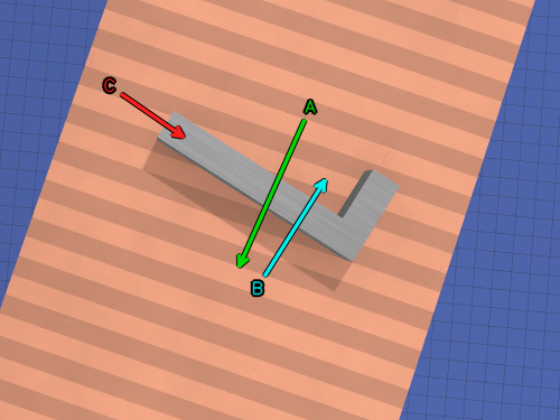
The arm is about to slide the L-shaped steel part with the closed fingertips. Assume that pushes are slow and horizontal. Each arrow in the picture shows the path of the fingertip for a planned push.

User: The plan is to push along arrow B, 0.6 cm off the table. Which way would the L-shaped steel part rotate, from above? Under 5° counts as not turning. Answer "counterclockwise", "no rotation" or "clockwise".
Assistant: counterclockwise
